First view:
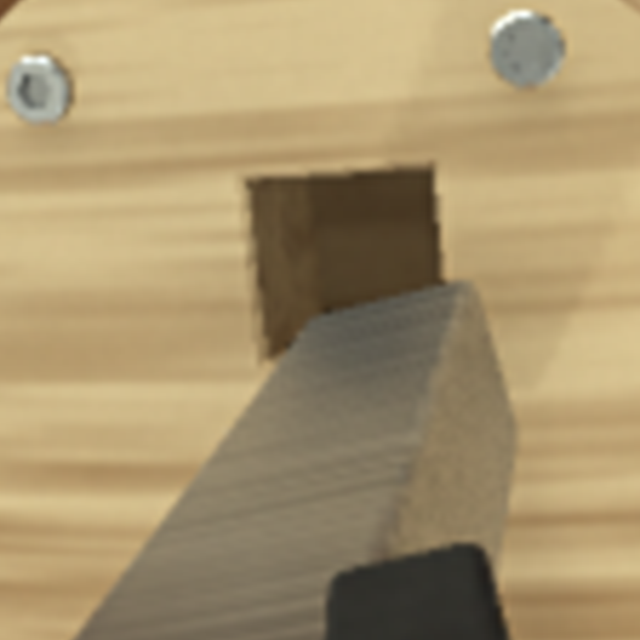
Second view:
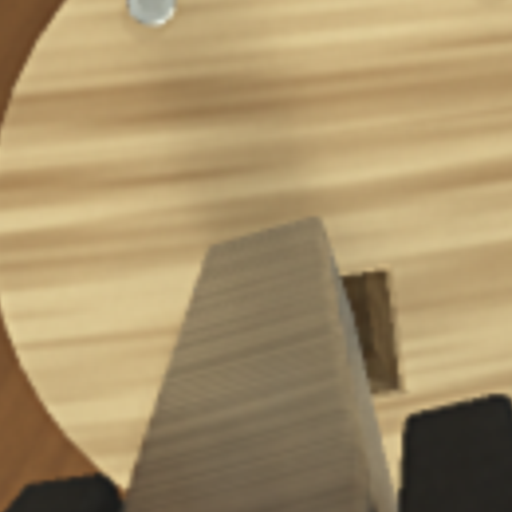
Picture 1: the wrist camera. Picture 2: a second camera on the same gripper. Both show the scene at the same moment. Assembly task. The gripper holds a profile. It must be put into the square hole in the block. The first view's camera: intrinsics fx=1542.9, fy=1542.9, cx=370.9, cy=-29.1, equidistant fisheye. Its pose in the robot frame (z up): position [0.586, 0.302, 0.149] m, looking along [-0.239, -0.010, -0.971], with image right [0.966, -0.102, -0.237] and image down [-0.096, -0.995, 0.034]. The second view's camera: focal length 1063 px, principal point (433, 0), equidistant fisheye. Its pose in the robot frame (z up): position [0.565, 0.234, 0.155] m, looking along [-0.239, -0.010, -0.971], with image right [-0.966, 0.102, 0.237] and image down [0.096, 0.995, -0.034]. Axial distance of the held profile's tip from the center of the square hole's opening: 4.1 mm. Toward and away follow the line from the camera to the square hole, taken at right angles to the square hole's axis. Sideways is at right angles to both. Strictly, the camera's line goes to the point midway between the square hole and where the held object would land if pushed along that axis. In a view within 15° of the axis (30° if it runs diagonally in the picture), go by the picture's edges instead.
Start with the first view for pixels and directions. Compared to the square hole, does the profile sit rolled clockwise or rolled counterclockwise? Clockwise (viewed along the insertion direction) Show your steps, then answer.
Across its leading end, its midline runs from (328, 401) to (498, 360)
Matched to the square hole, that would run from (325, 386) to (501, 375)
So it's rolled about 10° counterclockwise
So: counterclockwise
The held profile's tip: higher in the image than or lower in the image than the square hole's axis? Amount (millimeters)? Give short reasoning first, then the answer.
Leading end at (412, 381), square hole at (346, 270)
Gap along the axis ≈ 4.1 mm
Pushed straight in, it lands at (422, 368)
Its miss has a component of 93.5 px down in the image
Scale that way ≈ 11.05 px/mm
Offset = 93.5 / 11.05 = 8.5 mm
So: 8.5 mm lower
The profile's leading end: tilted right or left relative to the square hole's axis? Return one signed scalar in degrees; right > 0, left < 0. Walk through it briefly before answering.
Leading end at (412, 381)
30 mm back along its center line: (362, 506)
If it were straight, that would be at (316, 509)
The difference has a component of 46.1 px right
At about 14.75 px/mm, that's 46.1 / 14.75 = 3.1 mm
Its rear end leans asin(3.1 / 30) = 6° that way, so its leading end points left
So: -6
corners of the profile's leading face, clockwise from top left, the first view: (303, 319), (474, 276), (521, 441), (352, 481)
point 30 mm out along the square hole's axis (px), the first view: (235, 364)
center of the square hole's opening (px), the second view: (331, 341)
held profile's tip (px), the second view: (280, 287)
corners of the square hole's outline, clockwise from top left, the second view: (258, 287), (387, 270), (401, 390), (275, 410)
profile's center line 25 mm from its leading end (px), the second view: (279, 348)
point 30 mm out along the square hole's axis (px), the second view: (374, 420)
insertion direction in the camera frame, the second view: [-0.24, 0.03, 0.97]
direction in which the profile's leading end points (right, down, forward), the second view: [-0.13, 0.02, 0.99]
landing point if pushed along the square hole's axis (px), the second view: (277, 280)
